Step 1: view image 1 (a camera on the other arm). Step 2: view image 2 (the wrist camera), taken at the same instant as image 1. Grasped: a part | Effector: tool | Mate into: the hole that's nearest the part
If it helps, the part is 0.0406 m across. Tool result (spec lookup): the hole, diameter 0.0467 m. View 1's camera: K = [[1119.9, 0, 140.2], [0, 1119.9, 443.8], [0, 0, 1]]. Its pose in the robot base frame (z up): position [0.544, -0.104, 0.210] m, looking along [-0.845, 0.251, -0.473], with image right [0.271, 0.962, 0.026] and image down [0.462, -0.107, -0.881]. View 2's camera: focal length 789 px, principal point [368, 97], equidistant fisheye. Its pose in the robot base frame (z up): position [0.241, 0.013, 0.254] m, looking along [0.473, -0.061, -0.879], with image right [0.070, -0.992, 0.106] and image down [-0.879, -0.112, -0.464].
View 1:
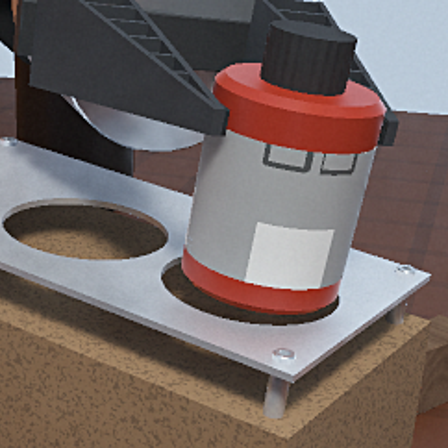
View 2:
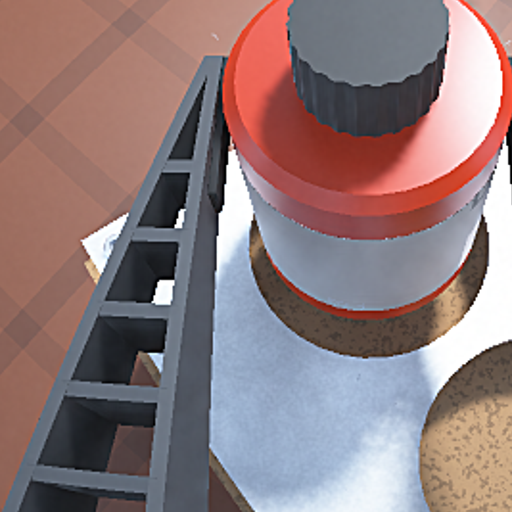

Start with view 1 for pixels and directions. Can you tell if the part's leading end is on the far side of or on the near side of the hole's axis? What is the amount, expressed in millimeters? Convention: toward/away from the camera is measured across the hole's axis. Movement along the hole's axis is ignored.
3 mm to the near side
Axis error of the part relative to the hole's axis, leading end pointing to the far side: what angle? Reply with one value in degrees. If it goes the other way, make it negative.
-1
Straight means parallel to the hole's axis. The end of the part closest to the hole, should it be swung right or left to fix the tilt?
It should be swung right.
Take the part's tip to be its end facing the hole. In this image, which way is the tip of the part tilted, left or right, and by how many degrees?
Left, 2 degrees
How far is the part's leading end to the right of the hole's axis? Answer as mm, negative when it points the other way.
2
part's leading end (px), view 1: [257, 284]
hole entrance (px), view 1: [250, 285]
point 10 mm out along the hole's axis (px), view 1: [256, 249]
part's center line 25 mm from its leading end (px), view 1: [278, 189]
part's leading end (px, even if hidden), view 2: [368, 221]
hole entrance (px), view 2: [370, 240]
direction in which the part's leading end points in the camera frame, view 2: [0.00, 0.54, 0.84]
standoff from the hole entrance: 2 mm
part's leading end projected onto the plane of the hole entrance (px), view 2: [367, 225]
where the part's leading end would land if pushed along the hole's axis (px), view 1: [256, 290]
